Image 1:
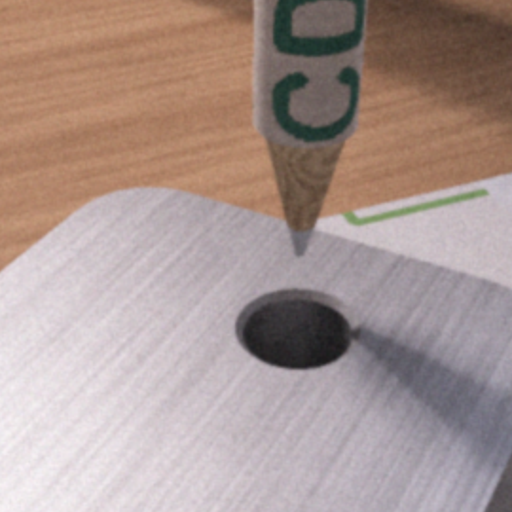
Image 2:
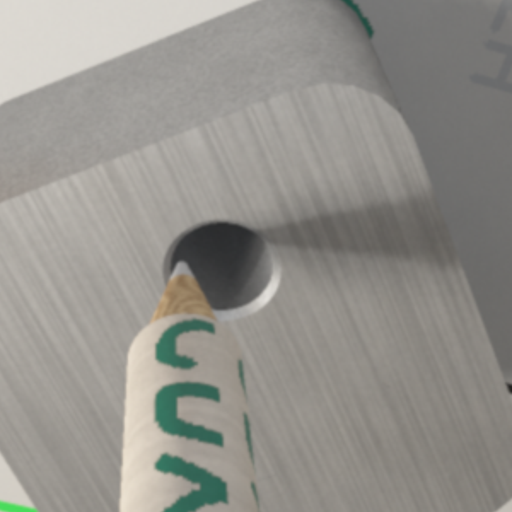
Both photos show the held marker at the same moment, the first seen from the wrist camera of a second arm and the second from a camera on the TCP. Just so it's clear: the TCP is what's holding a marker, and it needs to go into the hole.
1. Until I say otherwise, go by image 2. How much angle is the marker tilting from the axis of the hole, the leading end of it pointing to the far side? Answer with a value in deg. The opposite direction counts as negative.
0
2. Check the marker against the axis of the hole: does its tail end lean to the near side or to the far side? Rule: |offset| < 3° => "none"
none
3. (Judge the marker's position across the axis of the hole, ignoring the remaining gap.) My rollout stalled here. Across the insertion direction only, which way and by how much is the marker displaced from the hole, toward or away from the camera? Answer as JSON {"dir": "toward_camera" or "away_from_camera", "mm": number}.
{"dir": "toward_camera", "mm": 4.7}
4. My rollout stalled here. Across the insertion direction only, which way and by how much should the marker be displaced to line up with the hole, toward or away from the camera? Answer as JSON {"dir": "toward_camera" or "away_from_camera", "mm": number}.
{"dir": "away_from_camera", "mm": 4.7}
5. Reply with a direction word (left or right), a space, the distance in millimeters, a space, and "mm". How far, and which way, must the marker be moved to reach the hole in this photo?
right 5.2 mm
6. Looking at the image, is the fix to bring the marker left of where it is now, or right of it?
The fix is to bring it right.
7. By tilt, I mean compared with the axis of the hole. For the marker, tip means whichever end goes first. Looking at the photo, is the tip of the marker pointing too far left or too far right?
It's pointing too far left.
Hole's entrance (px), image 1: (297, 327)
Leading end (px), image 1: (299, 254)
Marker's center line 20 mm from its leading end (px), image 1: (305, 119)
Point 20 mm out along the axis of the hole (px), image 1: (298, 193)
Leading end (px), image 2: (182, 266)
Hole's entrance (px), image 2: (221, 271)
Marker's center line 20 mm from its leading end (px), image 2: (185, 363)
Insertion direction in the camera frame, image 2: [0.00, -0.40, 0.92]
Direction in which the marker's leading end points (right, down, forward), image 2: [-0.04, -0.40, 0.92]
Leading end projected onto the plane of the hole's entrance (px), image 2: (183, 240)
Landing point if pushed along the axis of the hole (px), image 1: (299, 293)
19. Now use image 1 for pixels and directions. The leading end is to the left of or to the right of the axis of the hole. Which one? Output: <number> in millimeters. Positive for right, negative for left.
0.2
